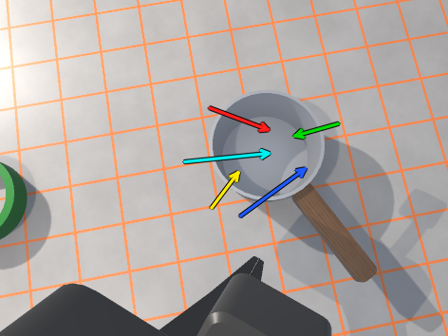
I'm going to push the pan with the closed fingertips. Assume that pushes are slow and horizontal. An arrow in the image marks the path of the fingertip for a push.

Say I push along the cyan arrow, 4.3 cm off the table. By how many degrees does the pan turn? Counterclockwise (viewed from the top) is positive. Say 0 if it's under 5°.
0
